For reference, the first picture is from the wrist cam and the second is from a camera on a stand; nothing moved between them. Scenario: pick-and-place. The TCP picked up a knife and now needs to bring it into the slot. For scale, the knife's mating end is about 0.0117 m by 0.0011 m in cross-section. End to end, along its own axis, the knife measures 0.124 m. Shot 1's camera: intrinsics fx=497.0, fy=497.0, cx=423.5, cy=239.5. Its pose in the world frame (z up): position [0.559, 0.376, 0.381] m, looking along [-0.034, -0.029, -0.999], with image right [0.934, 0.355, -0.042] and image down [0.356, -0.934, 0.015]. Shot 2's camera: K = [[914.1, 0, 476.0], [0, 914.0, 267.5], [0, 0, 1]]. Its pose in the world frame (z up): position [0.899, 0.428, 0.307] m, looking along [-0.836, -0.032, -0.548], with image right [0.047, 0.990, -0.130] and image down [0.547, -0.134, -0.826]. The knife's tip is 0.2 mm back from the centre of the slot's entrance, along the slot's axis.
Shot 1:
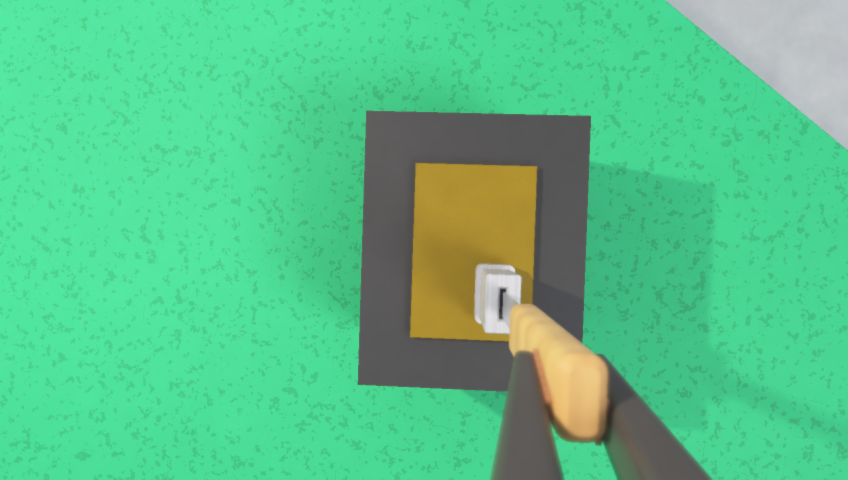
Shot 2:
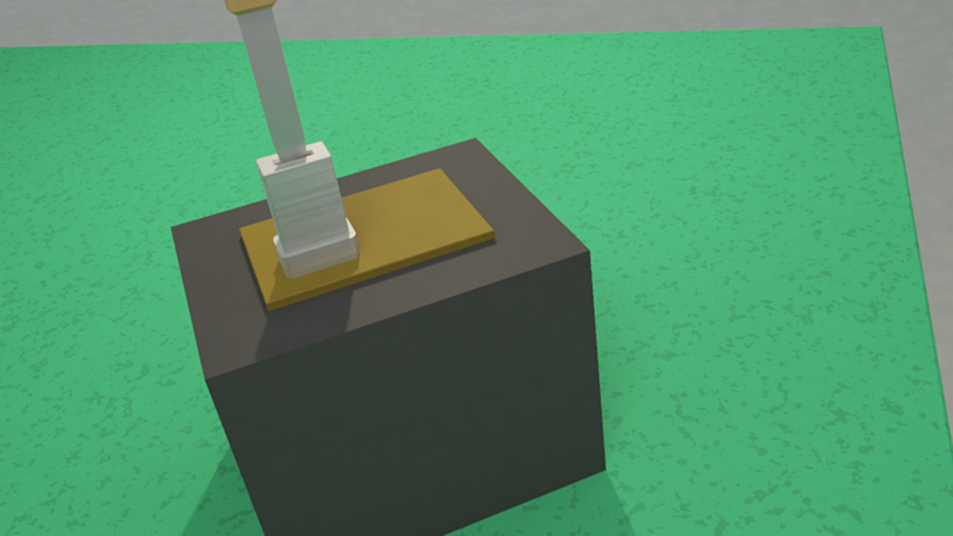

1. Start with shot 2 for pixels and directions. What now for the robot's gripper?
It's lined up and straight, so slide it straight in.

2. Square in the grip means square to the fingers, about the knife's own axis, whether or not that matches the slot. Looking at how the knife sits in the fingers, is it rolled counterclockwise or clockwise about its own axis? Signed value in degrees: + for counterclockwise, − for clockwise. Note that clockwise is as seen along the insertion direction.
0

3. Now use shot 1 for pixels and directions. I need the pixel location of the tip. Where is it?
(503, 304)

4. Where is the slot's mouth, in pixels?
(503, 304)

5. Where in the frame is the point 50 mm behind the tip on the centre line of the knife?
(521, 325)

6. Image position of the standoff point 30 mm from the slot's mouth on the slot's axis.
(512, 316)

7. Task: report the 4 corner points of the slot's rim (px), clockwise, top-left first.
(500, 288), (506, 288), (505, 320), (499, 319)

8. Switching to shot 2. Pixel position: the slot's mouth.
(293, 157)

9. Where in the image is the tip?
(293, 157)

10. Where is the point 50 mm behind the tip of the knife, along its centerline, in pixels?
(257, 24)

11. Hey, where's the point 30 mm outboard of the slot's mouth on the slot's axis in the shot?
(272, 80)

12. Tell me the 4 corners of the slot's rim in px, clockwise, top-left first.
(274, 161), (309, 151), (311, 154), (275, 164)

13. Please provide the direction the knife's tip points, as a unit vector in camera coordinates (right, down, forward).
[0.13, 0.83, 0.55]

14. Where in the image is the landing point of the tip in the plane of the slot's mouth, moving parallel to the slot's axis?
(293, 157)

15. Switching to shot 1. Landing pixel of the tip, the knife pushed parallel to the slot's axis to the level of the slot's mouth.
(503, 304)
